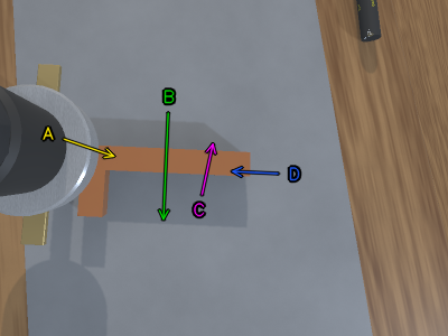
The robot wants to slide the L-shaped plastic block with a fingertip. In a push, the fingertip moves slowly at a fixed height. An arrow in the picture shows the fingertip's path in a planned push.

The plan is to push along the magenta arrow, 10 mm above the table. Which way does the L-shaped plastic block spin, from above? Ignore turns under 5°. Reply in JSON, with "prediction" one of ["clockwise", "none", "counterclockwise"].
{"prediction": "counterclockwise"}
